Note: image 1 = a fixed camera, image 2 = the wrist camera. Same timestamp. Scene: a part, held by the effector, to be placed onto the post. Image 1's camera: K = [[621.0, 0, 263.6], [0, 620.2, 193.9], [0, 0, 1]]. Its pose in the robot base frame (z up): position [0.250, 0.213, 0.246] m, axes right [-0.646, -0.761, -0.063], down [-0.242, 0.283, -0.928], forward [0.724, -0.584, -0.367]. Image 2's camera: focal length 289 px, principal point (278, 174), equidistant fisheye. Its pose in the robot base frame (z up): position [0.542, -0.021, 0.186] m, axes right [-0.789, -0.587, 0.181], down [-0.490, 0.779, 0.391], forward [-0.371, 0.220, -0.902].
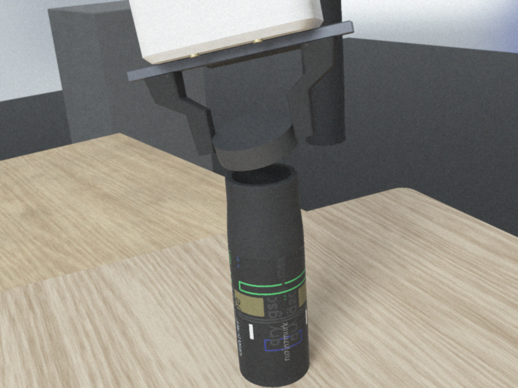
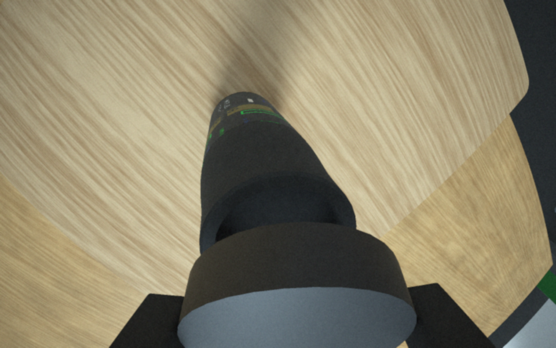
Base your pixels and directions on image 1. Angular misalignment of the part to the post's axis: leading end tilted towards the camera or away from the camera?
away
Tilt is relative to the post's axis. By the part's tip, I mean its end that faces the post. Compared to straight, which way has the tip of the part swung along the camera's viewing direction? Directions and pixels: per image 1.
Away from the camera
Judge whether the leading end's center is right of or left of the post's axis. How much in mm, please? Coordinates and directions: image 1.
left, 0.4 mm
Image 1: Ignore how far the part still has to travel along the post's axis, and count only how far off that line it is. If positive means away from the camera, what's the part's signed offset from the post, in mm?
-1.6 mm
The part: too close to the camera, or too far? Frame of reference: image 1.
Too close
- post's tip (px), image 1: (261, 174)
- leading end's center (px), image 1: (258, 149)
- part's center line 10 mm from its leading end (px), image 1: (253, 133)
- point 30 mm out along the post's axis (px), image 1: (257, 122)
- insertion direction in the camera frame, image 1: [0.06, 0.93, 0.37]
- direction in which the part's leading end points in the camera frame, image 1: [0.27, 0.83, 0.49]
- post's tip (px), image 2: (281, 247)
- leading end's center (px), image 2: (295, 295)
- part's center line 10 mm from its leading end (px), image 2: (297, 337)
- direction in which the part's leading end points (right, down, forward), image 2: [-0.01, -0.57, 0.82]
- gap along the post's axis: 15.0 mm
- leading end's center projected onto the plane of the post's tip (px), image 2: (281, 252)
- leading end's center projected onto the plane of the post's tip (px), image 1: (260, 175)
